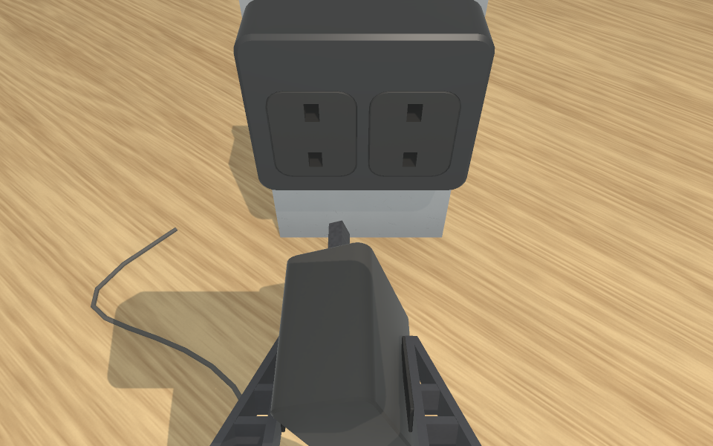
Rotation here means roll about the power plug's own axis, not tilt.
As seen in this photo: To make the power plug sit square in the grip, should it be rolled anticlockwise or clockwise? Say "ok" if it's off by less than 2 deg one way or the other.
clockwise

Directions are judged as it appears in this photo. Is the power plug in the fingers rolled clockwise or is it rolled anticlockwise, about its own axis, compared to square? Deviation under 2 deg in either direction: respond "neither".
anticlockwise

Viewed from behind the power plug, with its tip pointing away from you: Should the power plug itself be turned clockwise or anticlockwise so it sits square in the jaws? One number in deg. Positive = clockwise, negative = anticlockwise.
19
